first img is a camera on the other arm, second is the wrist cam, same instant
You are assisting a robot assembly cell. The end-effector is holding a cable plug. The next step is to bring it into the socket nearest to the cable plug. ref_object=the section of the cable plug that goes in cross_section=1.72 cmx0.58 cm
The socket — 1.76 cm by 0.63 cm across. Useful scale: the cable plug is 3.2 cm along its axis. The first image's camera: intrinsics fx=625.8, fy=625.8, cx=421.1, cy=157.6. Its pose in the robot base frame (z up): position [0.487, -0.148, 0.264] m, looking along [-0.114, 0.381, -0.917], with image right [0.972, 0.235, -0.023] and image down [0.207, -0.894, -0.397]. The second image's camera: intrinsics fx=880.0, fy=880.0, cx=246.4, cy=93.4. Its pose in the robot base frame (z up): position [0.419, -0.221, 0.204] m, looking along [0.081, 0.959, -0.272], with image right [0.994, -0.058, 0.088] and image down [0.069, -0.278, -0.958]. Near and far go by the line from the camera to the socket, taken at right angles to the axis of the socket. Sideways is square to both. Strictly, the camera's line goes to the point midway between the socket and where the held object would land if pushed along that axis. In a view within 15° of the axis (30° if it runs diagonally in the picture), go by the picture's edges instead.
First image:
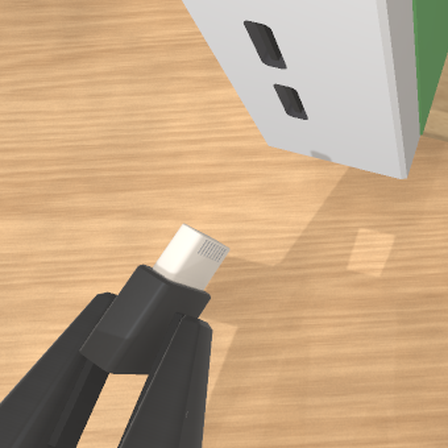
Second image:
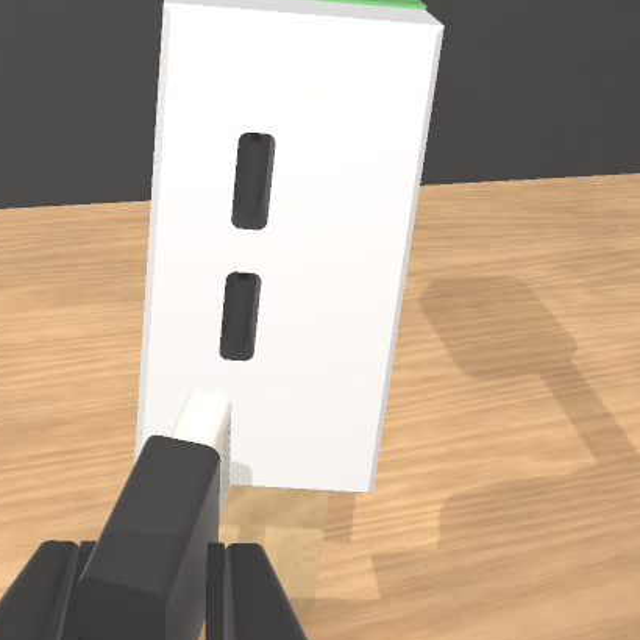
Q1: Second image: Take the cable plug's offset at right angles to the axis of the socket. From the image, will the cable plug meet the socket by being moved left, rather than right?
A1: No

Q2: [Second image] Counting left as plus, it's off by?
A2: 4.7 mm

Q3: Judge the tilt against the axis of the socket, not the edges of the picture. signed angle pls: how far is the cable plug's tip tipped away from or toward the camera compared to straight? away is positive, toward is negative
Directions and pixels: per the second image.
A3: -4.5°

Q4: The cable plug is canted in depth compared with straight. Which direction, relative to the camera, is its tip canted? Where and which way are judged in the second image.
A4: Toward the camera

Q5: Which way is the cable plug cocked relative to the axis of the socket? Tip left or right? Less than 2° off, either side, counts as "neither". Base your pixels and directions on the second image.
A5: Right

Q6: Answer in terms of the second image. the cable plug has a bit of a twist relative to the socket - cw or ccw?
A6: ccw

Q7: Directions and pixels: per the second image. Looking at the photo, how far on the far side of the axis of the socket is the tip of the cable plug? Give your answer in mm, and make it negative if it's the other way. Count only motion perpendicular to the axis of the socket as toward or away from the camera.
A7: -3.9

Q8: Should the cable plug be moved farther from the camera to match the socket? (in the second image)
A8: Yes

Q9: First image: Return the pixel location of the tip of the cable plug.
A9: [208, 236]

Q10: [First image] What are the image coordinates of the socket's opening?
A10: [291, 102]

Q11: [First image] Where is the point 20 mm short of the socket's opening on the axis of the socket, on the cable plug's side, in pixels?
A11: [263, 172]

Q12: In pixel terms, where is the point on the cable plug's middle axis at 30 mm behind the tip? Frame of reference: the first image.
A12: [127, 355]

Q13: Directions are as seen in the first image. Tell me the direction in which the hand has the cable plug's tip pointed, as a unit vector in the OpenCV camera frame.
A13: [0.50, -0.83, 0.24]

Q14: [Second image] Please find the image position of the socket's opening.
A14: [240, 317]

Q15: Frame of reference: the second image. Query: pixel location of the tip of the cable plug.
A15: [209, 443]

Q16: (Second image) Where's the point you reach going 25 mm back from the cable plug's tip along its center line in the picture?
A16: [146, 605]

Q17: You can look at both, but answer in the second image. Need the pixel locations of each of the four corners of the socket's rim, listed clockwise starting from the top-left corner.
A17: [226, 271], [262, 273], [253, 361], [218, 359]

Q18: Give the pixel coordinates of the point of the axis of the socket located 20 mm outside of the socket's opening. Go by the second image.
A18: [242, 383]

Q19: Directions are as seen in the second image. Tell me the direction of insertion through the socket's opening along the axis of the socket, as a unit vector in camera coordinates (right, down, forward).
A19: [-0.02, -0.28, 0.96]

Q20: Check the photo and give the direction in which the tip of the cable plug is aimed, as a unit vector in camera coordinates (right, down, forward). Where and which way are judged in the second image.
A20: [0.24, -0.34, 0.91]

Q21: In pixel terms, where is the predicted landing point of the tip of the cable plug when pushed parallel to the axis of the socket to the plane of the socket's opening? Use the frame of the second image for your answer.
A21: [213, 297]

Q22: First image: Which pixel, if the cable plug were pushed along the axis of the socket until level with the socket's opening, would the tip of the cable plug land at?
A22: [269, 91]
